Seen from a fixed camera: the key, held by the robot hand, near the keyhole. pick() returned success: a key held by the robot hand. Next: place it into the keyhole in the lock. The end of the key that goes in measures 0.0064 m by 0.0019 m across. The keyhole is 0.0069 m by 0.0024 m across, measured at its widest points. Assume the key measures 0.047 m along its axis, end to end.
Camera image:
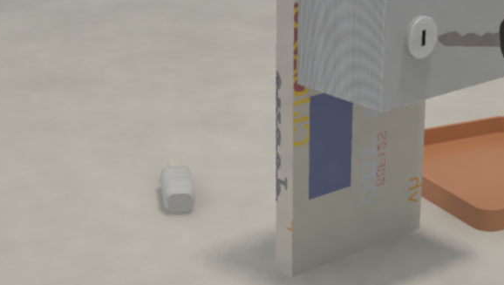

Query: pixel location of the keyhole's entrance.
[423, 37]
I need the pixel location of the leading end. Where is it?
[439, 38]
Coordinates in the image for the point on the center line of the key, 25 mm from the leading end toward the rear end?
[493, 38]
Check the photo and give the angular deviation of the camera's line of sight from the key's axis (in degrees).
61.0°
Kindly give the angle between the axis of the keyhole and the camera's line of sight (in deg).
49.6°
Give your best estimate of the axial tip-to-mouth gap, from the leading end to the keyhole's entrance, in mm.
7.2 mm
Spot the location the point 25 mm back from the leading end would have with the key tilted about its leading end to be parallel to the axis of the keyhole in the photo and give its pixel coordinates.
[485, 50]
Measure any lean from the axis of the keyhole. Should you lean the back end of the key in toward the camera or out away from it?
toward
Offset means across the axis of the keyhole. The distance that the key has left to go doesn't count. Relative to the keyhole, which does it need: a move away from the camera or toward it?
toward
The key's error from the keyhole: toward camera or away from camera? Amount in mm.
Away from camera, 1.0 mm.
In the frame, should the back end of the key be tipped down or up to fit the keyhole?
down
